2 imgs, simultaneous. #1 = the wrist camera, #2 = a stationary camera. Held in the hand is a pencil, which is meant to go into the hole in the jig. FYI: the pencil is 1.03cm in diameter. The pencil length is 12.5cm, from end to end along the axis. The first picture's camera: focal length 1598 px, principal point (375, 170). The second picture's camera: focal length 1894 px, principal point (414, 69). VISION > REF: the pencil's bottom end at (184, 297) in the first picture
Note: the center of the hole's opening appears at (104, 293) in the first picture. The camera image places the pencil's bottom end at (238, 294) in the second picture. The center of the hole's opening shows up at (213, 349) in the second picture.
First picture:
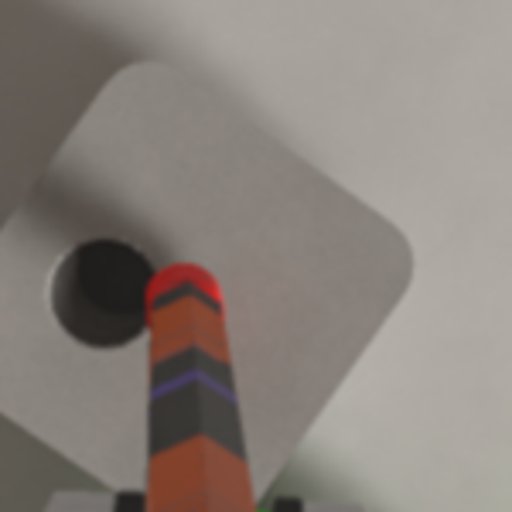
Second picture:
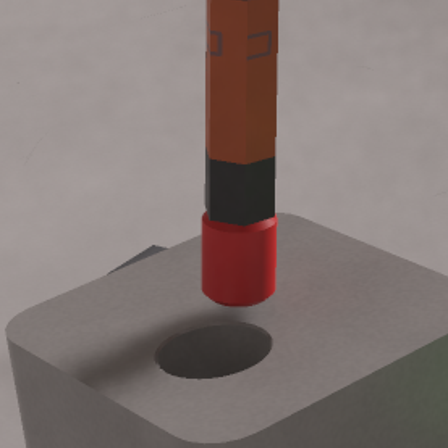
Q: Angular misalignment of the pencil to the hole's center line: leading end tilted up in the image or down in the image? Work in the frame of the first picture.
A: up

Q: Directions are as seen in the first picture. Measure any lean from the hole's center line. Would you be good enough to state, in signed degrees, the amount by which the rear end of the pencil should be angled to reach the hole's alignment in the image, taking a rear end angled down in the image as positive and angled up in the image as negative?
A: -6.9°

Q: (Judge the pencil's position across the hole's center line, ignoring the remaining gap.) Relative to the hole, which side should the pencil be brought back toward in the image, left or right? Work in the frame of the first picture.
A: Left

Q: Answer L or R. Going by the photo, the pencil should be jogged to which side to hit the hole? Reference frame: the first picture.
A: L

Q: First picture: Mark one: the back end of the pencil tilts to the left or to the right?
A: right

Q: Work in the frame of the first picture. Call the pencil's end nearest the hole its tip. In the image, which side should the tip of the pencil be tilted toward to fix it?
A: Right
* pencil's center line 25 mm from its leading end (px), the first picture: (187, 342)
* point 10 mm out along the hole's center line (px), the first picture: (98, 300)
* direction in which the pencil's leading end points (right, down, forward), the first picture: [-0.13, -0.14, 0.98]
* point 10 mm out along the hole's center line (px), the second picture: (204, 282)
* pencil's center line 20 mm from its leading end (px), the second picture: (240, 160)
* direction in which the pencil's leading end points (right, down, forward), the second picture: [-0.04, 0.94, 0.33]
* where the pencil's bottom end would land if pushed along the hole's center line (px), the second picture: (240, 310)
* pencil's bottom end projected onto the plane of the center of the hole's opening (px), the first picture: (184, 295)

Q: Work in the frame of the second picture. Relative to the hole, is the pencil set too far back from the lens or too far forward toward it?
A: Too far back from the lens, 10.3 mm.
